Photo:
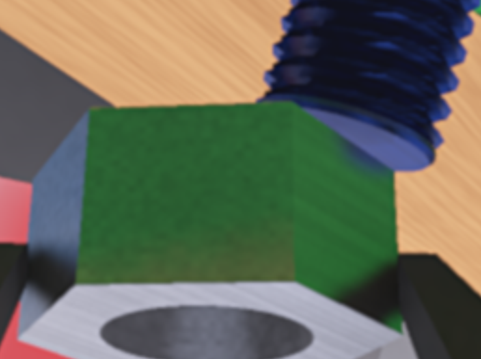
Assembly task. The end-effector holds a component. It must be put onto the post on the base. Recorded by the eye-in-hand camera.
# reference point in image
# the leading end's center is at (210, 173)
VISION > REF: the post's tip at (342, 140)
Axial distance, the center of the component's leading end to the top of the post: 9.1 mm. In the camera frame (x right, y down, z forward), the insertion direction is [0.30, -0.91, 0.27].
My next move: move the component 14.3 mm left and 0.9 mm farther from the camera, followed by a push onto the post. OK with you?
Not yet. That move goes the wrong way. Swing the component's tail end 16° left and 12° farther from the camera, pivoting on its leading end. Shift the component 14.3 mm right and 0.9 mm farther from the camera. Then slide it straight on.
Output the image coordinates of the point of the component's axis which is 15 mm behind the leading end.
(207, 291)
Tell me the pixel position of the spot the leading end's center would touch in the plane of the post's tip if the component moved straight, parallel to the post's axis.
(232, 104)
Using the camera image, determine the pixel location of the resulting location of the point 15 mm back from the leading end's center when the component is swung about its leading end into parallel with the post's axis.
(172, 291)
